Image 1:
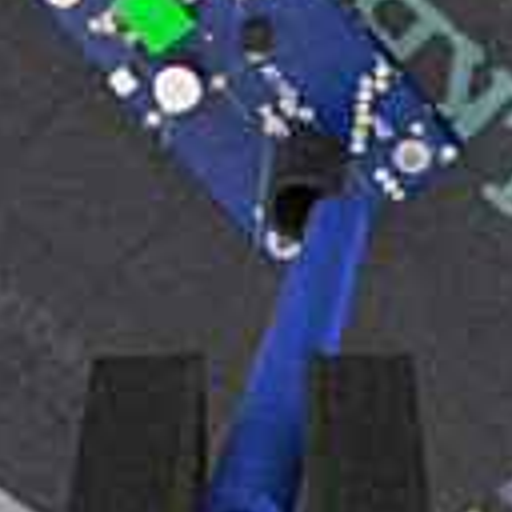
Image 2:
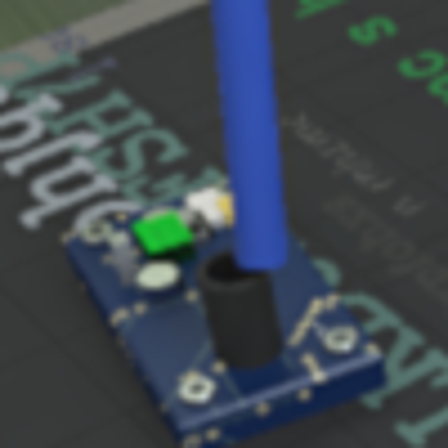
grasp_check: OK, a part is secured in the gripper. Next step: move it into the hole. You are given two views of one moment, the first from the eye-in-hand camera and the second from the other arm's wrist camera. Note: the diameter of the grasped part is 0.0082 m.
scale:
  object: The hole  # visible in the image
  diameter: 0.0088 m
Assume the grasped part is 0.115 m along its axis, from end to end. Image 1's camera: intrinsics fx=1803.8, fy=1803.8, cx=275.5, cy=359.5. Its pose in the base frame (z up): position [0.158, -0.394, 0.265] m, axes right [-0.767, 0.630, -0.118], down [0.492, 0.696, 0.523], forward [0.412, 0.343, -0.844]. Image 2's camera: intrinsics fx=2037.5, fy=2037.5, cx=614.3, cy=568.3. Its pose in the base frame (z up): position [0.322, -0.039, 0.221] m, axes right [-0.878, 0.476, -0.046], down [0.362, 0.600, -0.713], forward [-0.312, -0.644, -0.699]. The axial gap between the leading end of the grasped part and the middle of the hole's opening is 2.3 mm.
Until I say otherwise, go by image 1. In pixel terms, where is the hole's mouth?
(301, 210)

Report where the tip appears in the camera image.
(338, 220)

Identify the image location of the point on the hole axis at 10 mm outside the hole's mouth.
(293, 241)

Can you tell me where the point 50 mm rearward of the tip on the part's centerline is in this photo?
(307, 318)

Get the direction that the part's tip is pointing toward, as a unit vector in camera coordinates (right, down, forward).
[0.11, -0.31, 0.94]

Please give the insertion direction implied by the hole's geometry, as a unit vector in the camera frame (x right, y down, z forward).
[0.12, -0.52, 0.84]

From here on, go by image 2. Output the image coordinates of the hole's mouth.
(231, 267)

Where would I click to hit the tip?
(262, 259)

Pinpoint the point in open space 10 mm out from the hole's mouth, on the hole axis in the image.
(220, 217)

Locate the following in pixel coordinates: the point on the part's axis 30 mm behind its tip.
(246, 80)

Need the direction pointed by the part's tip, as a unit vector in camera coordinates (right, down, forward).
[-0.01, 0.85, 0.52]

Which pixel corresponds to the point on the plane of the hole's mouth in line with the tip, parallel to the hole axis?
(264, 271)

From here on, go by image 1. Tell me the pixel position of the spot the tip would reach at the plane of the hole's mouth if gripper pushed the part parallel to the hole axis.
(339, 213)

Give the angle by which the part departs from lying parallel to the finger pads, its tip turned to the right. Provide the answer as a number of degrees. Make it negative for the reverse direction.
6

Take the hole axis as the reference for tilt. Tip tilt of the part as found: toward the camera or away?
As found, the tip is tilted 13° away from the camera.

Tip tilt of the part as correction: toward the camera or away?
As correction, the tip should be tilted 13° toward the camera.

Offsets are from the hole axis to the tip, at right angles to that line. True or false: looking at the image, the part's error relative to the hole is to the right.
True

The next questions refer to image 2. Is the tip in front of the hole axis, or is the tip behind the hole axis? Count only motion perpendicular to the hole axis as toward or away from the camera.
in front

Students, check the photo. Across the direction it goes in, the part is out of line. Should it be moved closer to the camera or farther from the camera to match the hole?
Farther
